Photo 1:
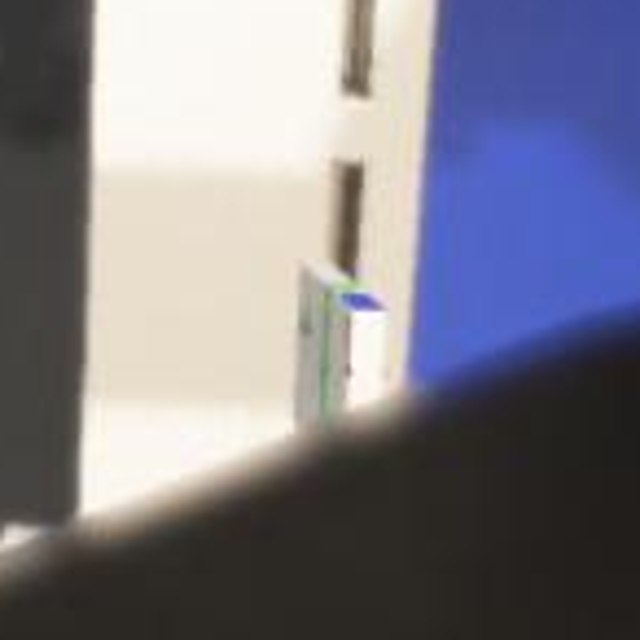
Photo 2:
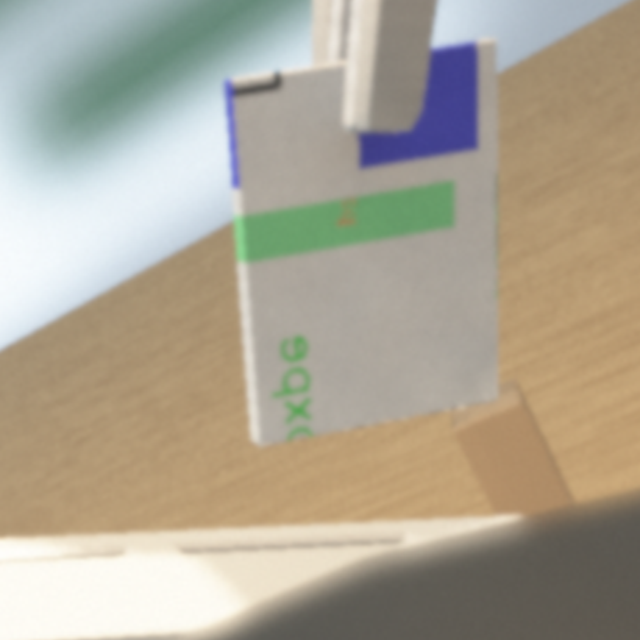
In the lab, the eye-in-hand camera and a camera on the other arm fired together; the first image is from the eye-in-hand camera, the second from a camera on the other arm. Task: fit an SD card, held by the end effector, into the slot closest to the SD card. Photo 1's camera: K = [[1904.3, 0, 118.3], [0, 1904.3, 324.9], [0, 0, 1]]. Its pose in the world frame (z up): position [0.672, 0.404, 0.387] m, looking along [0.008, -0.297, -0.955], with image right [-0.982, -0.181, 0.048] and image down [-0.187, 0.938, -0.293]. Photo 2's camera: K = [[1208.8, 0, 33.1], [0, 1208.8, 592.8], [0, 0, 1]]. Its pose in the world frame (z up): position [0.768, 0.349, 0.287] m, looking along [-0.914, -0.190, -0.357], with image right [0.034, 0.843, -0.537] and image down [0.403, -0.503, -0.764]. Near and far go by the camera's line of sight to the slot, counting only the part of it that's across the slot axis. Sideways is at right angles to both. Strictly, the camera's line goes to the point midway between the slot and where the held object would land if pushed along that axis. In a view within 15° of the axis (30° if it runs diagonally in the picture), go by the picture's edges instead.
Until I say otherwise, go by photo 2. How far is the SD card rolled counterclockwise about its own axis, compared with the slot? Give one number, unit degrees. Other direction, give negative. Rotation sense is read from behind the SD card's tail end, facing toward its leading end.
0
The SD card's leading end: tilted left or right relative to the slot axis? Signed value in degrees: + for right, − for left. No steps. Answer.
8
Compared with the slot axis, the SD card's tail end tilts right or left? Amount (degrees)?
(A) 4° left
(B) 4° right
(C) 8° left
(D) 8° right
C
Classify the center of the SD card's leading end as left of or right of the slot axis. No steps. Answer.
right
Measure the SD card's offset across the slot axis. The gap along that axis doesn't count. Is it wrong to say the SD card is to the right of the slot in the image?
No
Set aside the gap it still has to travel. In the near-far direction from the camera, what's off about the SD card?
It's too near the camera.
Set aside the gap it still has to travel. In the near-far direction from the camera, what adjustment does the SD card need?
Move it farther from the camera.
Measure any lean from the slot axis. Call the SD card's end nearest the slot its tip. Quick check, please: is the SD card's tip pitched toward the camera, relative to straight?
No
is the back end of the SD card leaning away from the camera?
no
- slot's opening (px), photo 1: (340, 306)
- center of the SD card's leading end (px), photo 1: (306, 410)
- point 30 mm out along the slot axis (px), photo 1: (396, 421)
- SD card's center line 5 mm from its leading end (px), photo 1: (313, 421)
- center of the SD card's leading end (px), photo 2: (375, 421)
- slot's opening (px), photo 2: (298, 542)
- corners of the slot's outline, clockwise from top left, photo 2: (178, 544), (404, 533), (416, 540), (185, 551)
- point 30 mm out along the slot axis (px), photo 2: (323, 233)
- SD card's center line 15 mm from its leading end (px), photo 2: (369, 261)
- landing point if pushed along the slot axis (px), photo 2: (362, 552)
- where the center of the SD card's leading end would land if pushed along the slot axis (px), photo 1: (289, 361)
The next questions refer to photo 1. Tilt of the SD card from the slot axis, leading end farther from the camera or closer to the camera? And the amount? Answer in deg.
8° farther
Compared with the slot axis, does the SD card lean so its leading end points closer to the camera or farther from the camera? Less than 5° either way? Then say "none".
farther
